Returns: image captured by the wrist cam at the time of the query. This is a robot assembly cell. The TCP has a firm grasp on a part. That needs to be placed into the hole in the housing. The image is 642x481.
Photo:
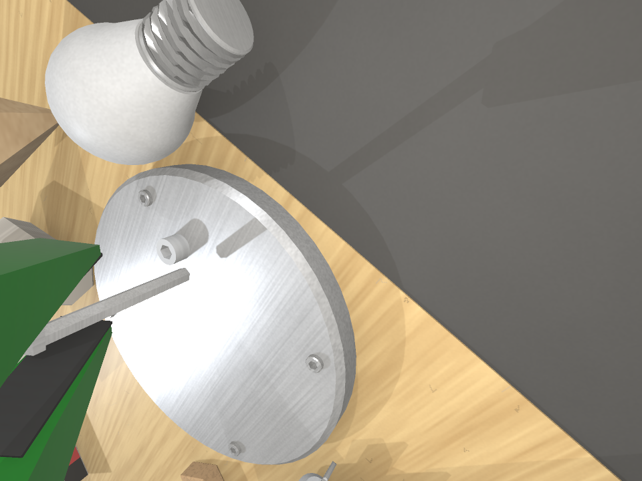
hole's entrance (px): (166, 252)
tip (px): (185, 274)
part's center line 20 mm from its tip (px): (122, 301)
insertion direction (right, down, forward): [0.47, -0.30, 0.83]
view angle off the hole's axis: 55 degrees
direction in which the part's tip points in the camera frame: [0.41, -0.24, 0.88]
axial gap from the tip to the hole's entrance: 0.3 mm
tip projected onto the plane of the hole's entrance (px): (186, 273)
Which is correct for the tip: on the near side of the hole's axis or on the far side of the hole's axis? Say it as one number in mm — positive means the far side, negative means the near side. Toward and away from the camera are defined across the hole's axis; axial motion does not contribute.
-3.9
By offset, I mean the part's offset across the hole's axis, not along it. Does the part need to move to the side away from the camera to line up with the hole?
Yes
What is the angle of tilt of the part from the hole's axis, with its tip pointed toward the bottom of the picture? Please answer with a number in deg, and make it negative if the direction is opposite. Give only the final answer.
2
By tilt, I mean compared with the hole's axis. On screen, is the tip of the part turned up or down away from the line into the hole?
down
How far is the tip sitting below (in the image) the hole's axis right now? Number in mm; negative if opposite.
7.8
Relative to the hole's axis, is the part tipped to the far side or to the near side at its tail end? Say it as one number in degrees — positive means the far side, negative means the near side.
-5
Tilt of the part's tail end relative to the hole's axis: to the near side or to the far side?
near side
